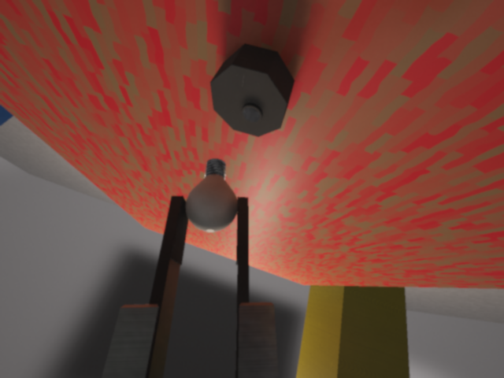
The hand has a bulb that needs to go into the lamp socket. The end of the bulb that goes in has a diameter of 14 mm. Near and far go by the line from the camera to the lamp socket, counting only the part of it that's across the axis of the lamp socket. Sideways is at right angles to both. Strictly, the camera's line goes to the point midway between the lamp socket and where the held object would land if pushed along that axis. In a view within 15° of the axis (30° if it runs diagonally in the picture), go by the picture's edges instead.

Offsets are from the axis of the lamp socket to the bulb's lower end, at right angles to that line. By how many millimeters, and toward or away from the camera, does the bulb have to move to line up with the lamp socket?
3.5 mm away from the camera.
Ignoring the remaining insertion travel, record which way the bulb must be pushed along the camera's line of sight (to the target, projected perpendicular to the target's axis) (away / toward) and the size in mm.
Away, 3.5 mm
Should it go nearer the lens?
No
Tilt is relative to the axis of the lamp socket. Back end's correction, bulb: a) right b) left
b
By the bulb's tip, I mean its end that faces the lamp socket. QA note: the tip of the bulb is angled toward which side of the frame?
Left
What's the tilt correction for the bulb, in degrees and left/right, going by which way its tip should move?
16.6° right
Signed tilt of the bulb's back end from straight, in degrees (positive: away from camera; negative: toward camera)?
-7.2°
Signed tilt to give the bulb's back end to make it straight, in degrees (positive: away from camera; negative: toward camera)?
+7.2°
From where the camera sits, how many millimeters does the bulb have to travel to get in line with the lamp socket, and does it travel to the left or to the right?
8.4 mm, to the right
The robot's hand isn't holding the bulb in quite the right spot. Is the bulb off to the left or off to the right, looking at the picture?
It's off to the left.
